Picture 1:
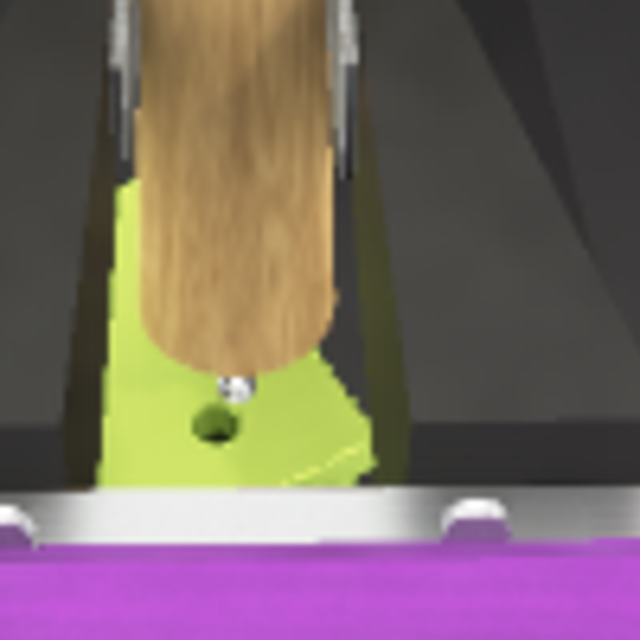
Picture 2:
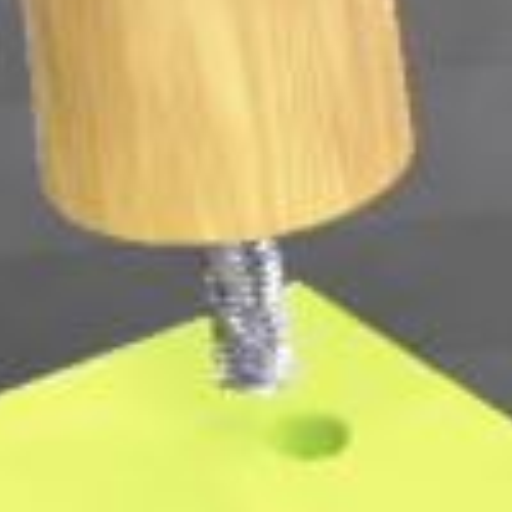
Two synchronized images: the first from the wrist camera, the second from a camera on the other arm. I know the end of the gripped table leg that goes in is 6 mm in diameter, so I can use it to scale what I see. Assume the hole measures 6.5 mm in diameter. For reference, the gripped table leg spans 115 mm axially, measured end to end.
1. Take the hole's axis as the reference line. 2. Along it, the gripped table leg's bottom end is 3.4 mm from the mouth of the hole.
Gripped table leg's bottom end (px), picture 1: (236, 388)
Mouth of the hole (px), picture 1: (216, 423)
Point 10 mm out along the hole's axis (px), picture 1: (212, 384)
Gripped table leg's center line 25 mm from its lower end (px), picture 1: (235, 269)
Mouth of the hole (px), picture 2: (307, 433)
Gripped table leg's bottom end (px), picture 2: (254, 378)
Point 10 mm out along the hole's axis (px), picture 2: (307, 321)
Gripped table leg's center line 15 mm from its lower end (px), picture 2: (233, 205)
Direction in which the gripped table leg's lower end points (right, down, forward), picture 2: [0.09, 0.86, 0.50]
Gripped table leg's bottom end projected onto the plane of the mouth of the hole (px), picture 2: (254, 415)
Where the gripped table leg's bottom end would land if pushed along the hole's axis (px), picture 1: (237, 401)
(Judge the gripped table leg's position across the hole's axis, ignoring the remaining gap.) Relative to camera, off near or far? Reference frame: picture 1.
Far
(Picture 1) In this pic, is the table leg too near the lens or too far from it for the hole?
Too far
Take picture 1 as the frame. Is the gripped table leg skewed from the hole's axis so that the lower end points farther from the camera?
No
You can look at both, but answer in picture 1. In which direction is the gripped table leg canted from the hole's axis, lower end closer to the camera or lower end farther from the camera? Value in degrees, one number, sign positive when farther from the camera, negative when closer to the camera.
-5
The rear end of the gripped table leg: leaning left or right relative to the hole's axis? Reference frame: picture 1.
Right
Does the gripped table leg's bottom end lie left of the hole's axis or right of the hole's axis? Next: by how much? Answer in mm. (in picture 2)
4.1 mm left
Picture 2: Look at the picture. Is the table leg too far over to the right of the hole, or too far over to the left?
left
